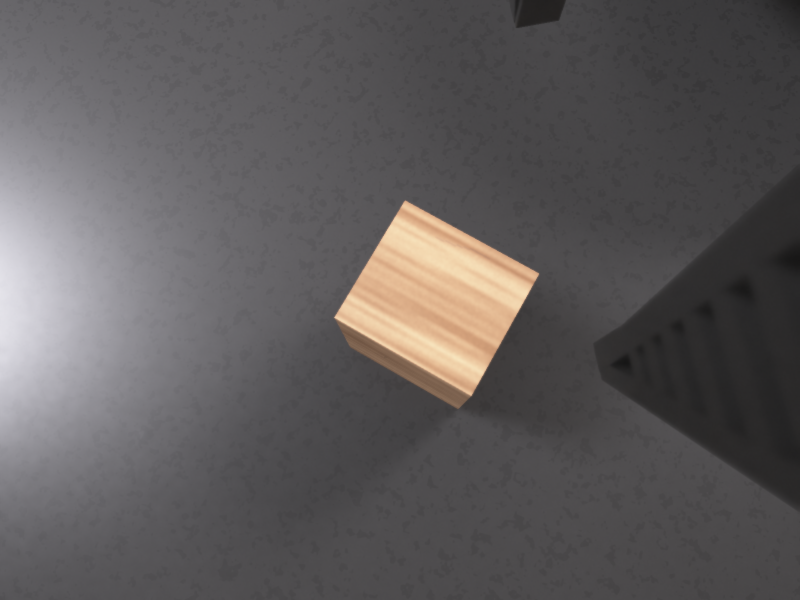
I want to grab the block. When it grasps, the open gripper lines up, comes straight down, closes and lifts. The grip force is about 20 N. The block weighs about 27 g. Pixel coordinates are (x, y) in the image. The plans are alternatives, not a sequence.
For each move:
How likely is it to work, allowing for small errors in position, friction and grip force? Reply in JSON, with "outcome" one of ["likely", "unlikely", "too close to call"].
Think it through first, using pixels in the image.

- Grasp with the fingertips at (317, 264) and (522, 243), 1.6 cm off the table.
Way in: clear.
The fingers overlap it by 2.8 cm from their tips.
They meet a corner or a slope.
That's too steep for friction to hold.
Answer: {"outcome": "unlikely"}

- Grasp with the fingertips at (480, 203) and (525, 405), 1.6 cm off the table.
Way in: clear.
The fingers overlap it by 2.8 cm from their tips.
They meet a corner or a slope.
That's too steep for friction to hold.
Answer: {"outcome": "unlikely"}

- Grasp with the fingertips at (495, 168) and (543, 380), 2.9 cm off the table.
Way in: clear.
The fingers overlap it by 1.5 cm from their tips.
They meet a corner or a slope.
That's too steep for friction to hold.
Answer: {"outcome": "unlikely"}

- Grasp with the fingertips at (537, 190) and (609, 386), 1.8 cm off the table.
Way in: clear.
Between the pads: nothing. They close 1.0 cm to the side of it.
Answer: {"outcome": "unlikely"}

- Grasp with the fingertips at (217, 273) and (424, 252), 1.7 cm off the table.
Way in: a finger hits the block at (429, 236).
Answer: {"outcome": "unlikely"}

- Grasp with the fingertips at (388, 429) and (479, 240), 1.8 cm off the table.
Way in: clear.
The fingers overlap it by 2.7 cm from their tips.
Width at the pads: 3.0 cm
Once gripped, the pads press on it head-on.
Weight: about 27 g
Center of mass: (434, 314), 0.2 cm horizontally from the middle of where it's gripped
The pads can hold that.
Answer: {"outcome": "likely"}
